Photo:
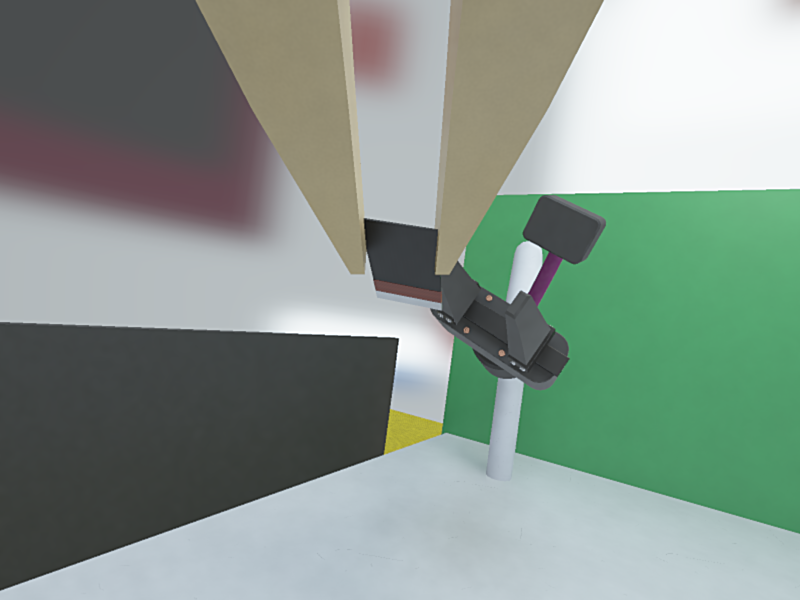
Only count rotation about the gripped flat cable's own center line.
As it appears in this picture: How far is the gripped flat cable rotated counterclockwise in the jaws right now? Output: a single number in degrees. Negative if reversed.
-18
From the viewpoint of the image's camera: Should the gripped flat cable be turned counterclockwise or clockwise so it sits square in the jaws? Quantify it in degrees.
18 degrees counterclockwise
